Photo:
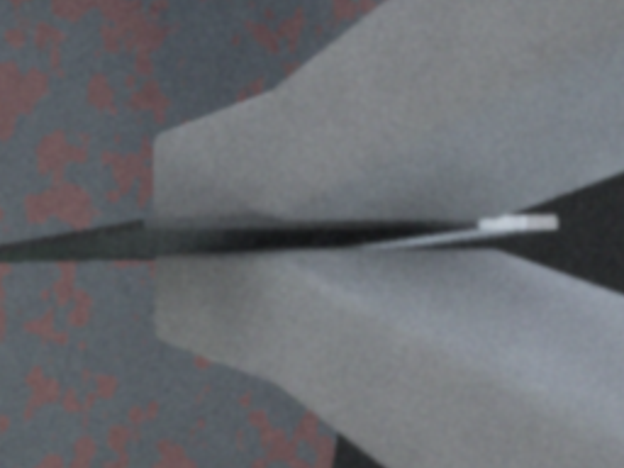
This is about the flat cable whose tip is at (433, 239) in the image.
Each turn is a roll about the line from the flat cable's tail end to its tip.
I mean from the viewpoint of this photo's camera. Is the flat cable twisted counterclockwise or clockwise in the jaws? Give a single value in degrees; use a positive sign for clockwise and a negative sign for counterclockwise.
-6
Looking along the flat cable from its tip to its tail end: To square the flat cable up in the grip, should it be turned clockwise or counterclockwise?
Counterclockwise
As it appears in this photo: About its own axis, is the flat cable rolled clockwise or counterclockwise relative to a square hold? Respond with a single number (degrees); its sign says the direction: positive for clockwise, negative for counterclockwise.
-6
